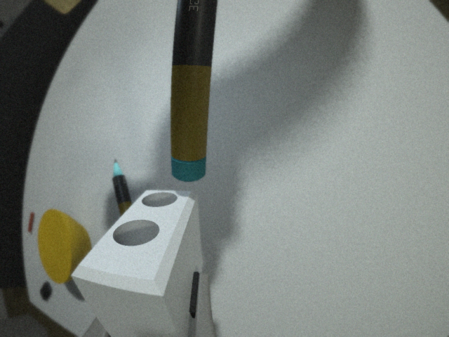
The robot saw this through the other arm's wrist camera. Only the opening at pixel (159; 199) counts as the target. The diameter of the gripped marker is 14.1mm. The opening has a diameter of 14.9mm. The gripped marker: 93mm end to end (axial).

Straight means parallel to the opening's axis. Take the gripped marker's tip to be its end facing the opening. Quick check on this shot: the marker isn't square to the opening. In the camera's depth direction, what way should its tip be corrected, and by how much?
Toward the camera, 11.3°
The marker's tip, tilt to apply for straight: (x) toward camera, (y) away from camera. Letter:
x
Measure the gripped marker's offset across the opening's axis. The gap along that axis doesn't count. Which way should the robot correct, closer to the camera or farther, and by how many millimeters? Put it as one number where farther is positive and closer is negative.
-3.2 mm
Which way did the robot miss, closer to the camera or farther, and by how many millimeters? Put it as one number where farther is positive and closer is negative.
+3.2 mm
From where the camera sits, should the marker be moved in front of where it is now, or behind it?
in front
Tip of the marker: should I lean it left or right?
Right.
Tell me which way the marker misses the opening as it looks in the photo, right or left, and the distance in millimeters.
Right, 12.9 millimeters
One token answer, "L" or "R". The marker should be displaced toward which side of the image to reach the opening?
L
